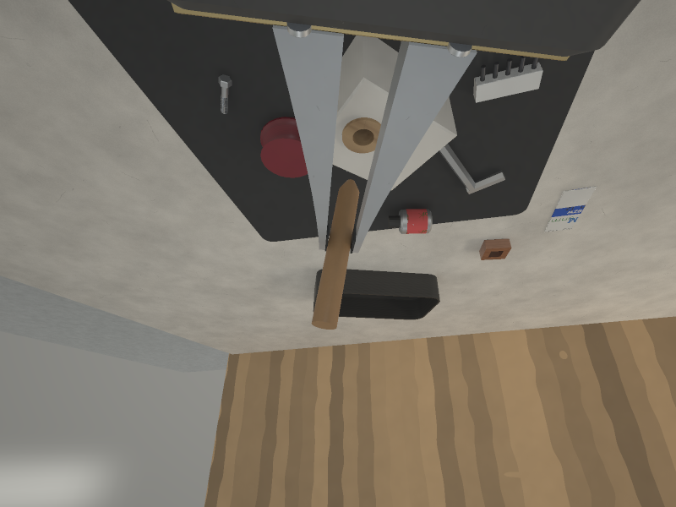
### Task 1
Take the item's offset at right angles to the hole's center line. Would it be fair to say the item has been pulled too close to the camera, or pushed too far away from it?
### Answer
pushed
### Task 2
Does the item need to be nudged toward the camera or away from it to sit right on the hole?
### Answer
Toward it
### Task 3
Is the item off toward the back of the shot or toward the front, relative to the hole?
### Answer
Toward the back
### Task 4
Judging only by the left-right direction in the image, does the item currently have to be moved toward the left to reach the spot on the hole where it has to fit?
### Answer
No
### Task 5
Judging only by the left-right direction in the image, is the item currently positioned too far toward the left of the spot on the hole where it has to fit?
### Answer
Yes
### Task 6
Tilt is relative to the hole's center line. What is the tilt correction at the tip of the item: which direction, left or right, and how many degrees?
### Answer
Left, 9°
